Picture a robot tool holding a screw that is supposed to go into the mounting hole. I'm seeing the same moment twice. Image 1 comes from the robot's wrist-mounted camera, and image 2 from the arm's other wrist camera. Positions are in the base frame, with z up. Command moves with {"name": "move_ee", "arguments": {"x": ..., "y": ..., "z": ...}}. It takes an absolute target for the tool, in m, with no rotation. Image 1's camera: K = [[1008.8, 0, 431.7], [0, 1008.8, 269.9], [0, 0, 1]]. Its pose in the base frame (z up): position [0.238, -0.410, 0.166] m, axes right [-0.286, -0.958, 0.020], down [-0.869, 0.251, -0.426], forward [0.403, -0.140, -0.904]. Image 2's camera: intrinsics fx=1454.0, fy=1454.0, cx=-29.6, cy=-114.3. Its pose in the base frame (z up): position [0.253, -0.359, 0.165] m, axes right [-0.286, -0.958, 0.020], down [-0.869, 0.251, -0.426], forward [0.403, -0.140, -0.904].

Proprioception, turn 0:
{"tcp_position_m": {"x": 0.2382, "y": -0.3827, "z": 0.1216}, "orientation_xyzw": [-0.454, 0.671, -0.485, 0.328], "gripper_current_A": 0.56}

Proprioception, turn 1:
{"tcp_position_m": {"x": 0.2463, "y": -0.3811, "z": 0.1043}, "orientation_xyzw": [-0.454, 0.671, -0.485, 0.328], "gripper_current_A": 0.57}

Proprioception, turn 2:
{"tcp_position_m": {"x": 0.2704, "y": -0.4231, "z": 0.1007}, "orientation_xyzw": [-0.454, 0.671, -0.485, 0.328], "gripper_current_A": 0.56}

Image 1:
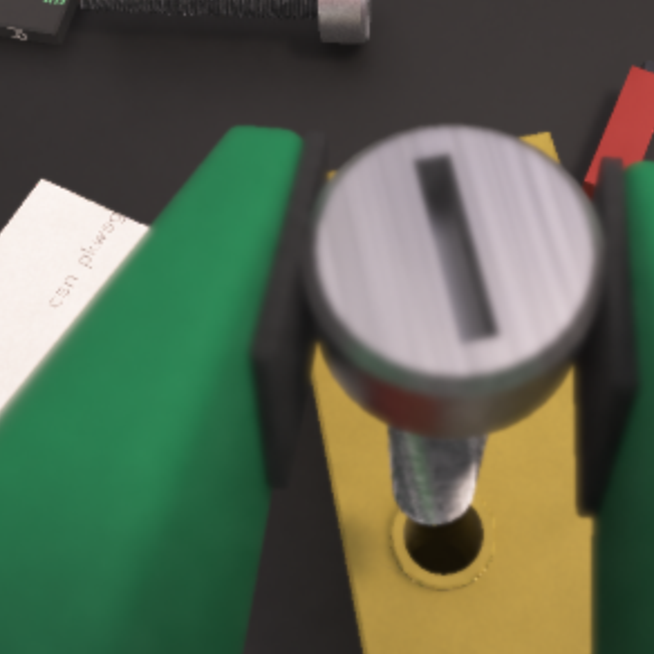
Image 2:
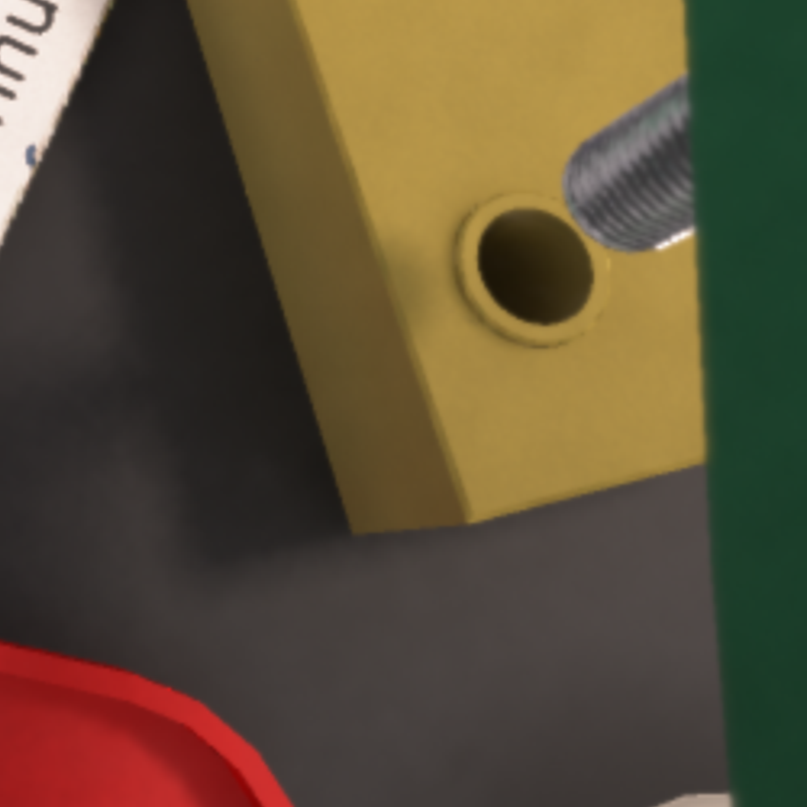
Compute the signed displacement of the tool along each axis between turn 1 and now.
{"x": 0.0241, "y": -0.0420, "z": -0.0036}
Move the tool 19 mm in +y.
{"name": "move_ee", "arguments": {"x": 0.2704, "y": -0.4041, "z": 0.1007}}
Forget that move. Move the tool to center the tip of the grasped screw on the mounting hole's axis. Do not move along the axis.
{"name": "move_ee", "arguments": {"x": 0.2687, "y": -0.4246, "z": 0.1007}}
